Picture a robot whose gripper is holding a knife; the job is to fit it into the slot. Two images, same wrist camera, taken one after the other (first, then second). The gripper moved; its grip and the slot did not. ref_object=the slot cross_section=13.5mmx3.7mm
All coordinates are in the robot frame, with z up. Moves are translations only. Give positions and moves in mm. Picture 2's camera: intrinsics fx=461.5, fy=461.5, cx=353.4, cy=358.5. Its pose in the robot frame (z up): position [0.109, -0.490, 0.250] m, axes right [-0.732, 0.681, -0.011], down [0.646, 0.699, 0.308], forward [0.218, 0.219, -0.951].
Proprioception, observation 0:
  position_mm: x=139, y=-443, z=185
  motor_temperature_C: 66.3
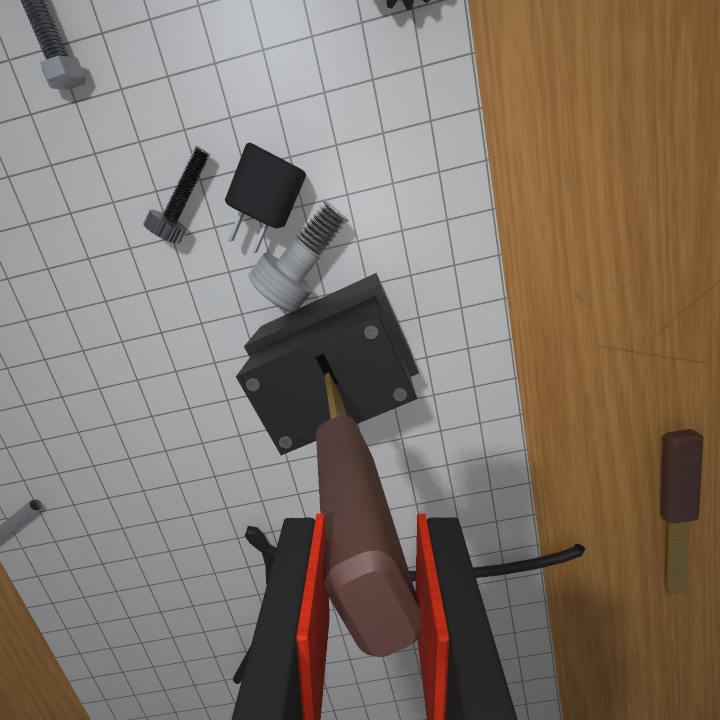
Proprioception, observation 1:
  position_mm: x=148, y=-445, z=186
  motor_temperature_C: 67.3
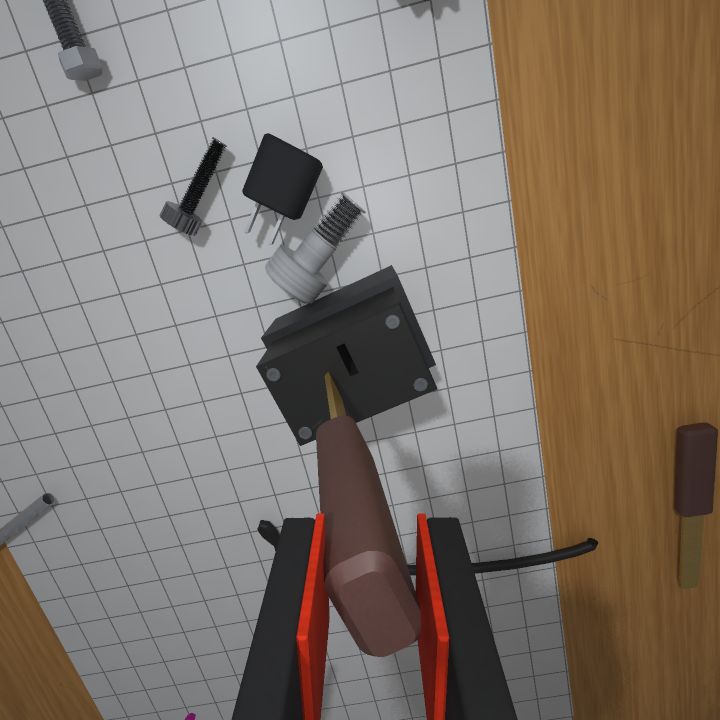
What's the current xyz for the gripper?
x=148, y=-445, z=186
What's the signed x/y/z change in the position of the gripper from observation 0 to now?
x=9, y=-2, z=1
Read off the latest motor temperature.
67.3 C
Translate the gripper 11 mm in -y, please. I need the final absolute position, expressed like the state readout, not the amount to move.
x=148, y=-456, z=186
